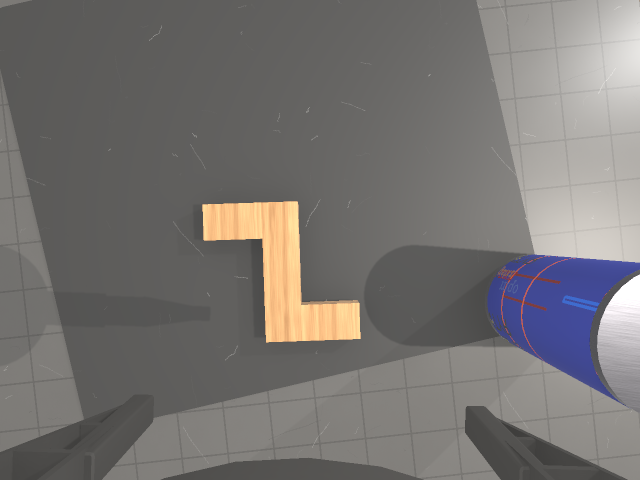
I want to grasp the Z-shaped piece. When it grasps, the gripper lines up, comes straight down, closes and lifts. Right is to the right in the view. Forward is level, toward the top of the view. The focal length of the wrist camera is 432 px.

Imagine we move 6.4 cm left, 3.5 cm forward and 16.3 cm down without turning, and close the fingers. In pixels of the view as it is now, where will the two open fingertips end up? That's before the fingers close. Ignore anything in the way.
(150, 264) and (292, 270)

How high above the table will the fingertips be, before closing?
0.4 cm

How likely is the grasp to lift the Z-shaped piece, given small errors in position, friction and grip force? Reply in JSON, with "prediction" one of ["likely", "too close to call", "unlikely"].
{"prediction": "unlikely"}

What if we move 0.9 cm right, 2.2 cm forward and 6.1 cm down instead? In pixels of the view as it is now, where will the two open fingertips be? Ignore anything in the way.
(223, 307) and (438, 314)

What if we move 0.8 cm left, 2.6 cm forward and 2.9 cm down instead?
(162, 310) and (418, 319)

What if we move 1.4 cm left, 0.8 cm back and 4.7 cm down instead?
(163, 384) and (394, 392)

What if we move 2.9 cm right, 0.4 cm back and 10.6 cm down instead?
(277, 341) and (452, 347)

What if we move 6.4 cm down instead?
(205, 354) and (417, 361)

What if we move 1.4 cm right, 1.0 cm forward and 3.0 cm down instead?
(219, 352) and (473, 361)
